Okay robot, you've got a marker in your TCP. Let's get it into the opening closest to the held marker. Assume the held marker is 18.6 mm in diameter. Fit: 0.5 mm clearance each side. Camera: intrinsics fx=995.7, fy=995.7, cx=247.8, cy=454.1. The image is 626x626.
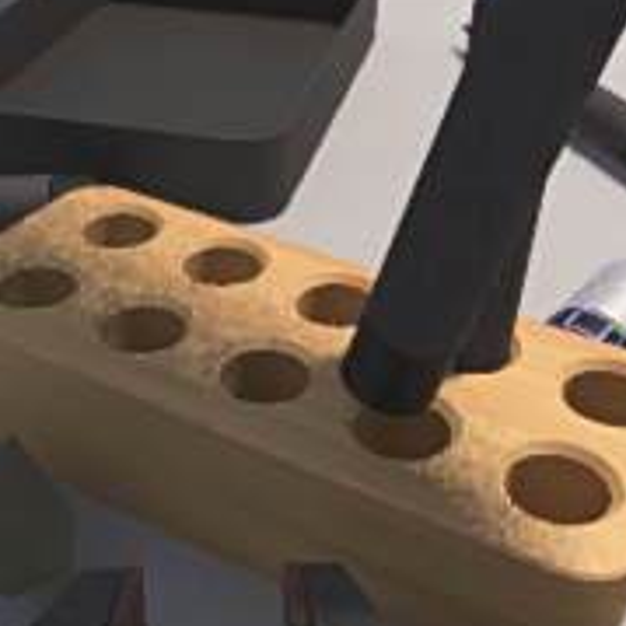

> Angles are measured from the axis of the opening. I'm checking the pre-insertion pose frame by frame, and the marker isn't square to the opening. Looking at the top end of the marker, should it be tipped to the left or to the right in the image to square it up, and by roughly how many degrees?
To the left, about 14°
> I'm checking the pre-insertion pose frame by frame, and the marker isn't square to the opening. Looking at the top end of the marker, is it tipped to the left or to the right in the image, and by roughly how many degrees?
To the right, about 14°
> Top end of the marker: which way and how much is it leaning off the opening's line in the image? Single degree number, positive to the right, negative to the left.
14°
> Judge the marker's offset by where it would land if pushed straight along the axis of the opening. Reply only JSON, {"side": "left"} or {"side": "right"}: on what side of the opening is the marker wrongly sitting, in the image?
{"side": "left"}
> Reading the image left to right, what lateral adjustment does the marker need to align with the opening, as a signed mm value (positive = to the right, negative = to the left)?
+4 mm
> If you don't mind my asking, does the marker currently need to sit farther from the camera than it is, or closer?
farther
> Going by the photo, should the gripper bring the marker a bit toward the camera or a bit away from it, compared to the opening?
A bit away from the camera, 4 mm.
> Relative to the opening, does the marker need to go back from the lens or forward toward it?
Back from the lens, 4 mm.
